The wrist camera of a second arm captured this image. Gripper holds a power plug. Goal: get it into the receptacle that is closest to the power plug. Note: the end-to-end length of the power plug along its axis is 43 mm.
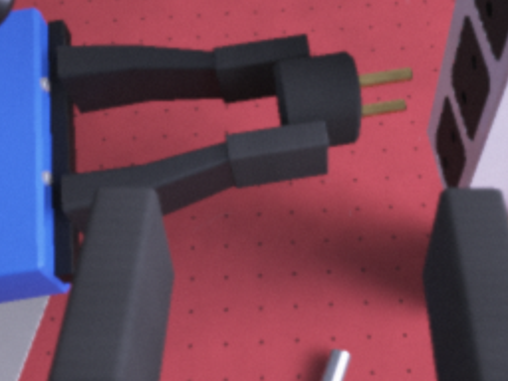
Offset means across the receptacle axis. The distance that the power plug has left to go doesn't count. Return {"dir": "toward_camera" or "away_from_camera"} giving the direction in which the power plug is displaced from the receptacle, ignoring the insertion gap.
{"dir": "away_from_camera"}
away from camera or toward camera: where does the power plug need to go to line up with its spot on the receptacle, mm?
toward camera, 7.5 mm
